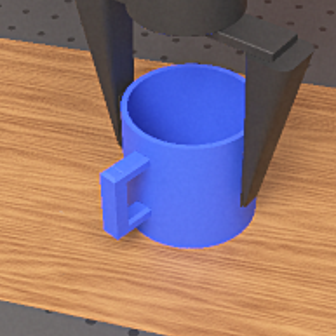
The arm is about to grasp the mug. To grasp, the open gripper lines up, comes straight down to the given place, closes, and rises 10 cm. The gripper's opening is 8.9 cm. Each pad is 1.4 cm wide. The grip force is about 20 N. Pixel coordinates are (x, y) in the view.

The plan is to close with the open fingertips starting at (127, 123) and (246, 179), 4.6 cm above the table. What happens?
It's held firmly, and lifts cleanly.
